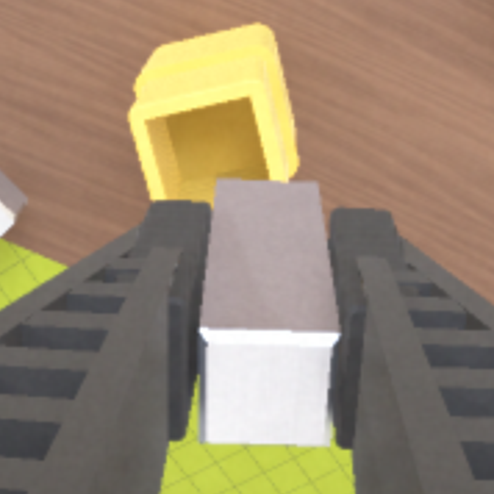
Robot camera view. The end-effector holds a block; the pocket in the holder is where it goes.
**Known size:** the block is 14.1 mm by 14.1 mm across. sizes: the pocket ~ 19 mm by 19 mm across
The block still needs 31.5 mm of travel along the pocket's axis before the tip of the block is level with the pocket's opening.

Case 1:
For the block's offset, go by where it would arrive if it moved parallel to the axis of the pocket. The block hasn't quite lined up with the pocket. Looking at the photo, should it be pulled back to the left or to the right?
It should be pulled back to the left.
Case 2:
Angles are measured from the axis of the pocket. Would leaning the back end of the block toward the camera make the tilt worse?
No
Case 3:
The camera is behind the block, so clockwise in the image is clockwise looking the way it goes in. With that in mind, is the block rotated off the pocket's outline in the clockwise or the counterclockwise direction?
It's rotated off in the clockwise direction.
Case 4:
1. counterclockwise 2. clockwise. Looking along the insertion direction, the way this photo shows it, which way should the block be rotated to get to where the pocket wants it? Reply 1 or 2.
1
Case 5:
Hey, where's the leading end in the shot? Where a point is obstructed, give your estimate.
(265, 224)
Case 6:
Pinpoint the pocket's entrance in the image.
(210, 159)
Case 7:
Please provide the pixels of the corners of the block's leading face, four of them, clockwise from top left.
(222, 182), (310, 185), (305, 264), (221, 261)
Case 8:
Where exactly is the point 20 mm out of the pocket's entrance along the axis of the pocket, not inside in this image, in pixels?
(202, 196)
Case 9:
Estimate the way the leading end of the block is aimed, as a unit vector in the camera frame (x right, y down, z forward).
[0.00, -0.43, 0.90]
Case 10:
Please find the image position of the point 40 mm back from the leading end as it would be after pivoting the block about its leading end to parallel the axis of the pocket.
(262, 360)
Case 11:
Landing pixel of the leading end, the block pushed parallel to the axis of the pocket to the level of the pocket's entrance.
(266, 160)
